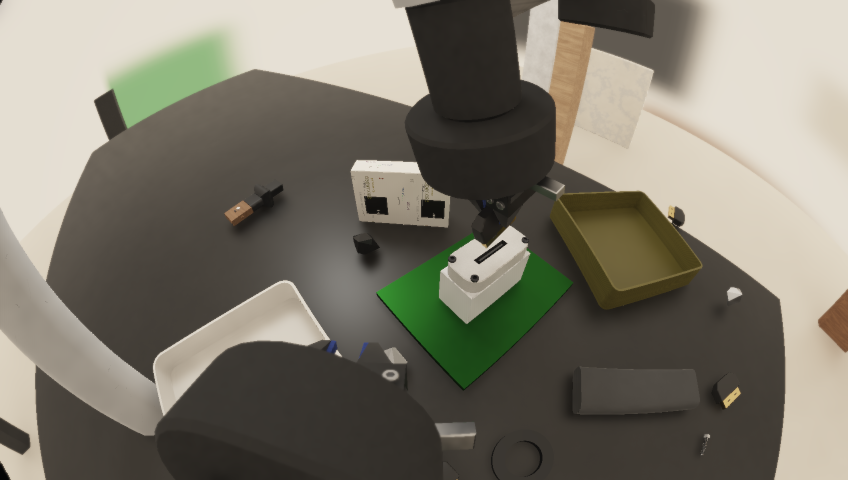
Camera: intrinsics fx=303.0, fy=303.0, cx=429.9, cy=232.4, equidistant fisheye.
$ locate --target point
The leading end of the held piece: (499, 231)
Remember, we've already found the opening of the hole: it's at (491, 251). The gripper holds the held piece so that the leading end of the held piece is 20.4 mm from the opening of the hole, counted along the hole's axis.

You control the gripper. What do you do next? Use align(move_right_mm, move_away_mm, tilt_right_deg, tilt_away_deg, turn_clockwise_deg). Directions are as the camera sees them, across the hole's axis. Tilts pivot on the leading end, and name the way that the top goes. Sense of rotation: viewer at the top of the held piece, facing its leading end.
align(-2.7, -2.6, 15, 11, 1)

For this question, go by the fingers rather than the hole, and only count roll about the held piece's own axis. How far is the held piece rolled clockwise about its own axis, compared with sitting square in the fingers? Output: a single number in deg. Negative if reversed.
0

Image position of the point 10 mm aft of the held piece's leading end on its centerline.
(497, 223)

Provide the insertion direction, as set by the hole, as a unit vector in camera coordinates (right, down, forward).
[-0.01, 0.72, 0.69]

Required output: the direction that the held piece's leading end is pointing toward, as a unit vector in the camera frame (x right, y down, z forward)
[0.29, 0.61, 0.74]

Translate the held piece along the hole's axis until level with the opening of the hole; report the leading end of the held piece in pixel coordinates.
(495, 250)
